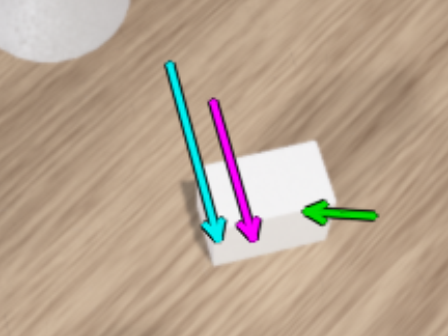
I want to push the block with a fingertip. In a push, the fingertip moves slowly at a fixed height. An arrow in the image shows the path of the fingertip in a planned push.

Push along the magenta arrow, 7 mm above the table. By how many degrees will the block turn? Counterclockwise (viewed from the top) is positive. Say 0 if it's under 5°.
48
